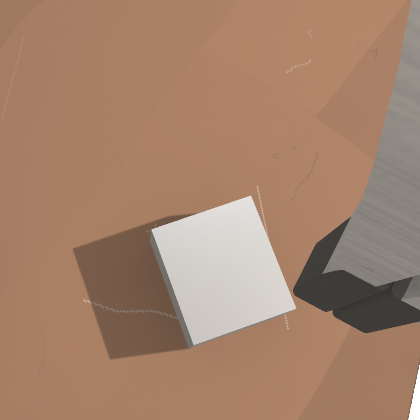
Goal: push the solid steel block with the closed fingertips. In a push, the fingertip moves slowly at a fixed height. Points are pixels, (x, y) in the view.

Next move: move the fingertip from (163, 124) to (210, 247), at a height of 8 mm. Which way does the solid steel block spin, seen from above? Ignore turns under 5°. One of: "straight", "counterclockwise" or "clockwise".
straight
